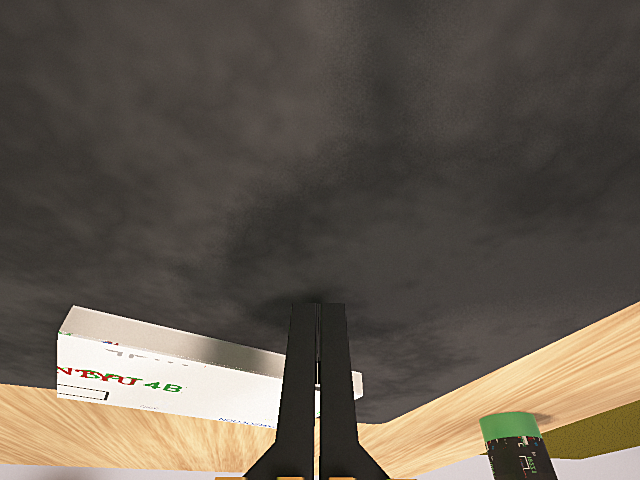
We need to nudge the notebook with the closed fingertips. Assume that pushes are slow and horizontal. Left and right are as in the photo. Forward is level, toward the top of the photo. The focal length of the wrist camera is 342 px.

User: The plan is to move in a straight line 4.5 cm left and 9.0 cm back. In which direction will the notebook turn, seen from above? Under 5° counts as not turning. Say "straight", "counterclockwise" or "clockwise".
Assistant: clockwise

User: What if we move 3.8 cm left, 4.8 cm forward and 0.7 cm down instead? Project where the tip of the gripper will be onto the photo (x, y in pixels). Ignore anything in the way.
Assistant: [180, 208]
